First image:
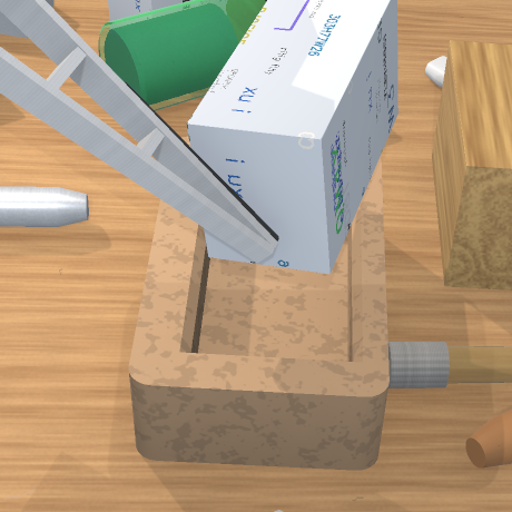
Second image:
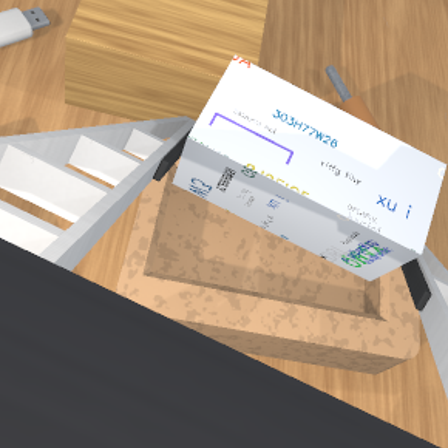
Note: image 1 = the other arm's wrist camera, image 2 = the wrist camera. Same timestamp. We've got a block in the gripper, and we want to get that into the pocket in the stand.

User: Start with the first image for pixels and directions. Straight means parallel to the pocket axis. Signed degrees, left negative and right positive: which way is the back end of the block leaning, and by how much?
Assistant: -7°

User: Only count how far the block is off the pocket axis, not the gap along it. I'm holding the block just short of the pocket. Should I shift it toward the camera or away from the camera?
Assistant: I should shift it toward the camera.

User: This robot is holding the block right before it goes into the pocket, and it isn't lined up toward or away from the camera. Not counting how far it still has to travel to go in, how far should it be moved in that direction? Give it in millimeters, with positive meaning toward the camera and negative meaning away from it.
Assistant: +2 mm

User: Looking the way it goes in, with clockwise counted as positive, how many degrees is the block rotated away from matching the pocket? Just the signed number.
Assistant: +15

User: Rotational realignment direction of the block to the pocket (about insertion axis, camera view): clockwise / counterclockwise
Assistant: counterclockwise

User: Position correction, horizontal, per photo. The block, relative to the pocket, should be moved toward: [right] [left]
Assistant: Left

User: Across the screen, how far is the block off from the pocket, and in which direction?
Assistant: 6 mm to the right
